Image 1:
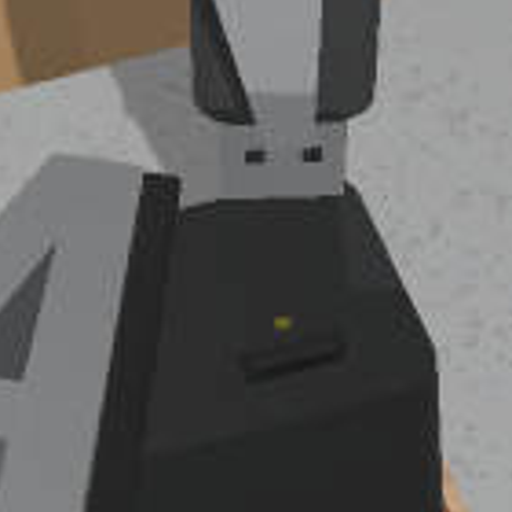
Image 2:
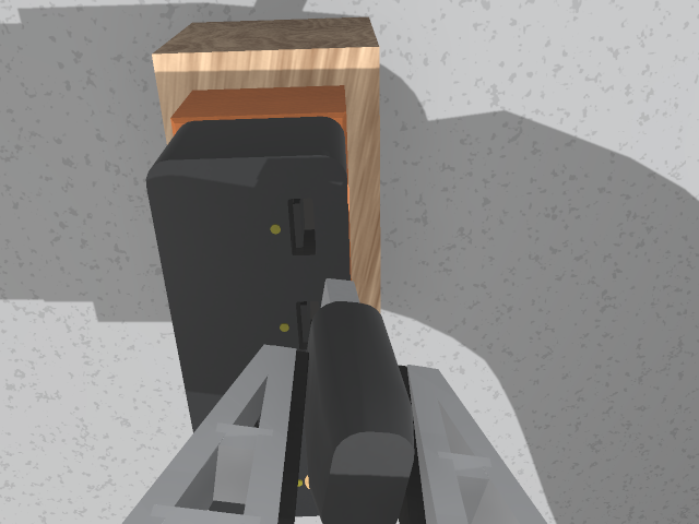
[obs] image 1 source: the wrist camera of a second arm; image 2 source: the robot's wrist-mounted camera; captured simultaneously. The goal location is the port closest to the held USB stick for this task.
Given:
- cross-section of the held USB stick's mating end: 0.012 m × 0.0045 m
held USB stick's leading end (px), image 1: [281, 183]
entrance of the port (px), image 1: [295, 356]
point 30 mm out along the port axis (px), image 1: [272, 145]
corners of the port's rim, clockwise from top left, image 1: [236, 354], [342, 327], [355, 357], [247, 384]
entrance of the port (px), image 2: [302, 227]
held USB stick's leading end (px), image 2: [333, 313]
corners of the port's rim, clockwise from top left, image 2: [287, 199], [312, 198], [316, 254], [292, 255]
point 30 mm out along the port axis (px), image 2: [294, 310]
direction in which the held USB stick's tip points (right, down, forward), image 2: [-0.11, -0.40, 0.91]
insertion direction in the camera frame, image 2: [-0.02, -0.48, 0.88]
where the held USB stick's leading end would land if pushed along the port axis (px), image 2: [333, 229]
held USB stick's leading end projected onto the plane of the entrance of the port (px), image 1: [304, 395]

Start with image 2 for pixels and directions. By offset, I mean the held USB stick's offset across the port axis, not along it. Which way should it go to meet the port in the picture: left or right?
Left

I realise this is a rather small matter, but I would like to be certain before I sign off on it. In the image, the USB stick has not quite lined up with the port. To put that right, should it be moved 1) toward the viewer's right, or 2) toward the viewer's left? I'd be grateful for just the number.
2

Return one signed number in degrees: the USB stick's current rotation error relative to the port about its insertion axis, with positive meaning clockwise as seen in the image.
11.6

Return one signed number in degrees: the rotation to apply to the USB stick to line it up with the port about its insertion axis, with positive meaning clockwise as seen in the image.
-11.6

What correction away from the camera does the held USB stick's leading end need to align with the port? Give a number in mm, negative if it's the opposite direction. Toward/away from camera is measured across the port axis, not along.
-0.2

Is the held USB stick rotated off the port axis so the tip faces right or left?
left

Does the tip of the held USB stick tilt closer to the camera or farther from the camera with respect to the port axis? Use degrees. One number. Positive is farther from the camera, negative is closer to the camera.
4.9

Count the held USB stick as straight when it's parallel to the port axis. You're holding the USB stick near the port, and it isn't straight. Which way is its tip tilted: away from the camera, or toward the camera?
away

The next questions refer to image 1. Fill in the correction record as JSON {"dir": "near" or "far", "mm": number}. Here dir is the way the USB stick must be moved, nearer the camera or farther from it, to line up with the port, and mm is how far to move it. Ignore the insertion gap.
{"dir": "far", "mm": 6.2}

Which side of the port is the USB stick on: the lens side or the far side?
the lens side
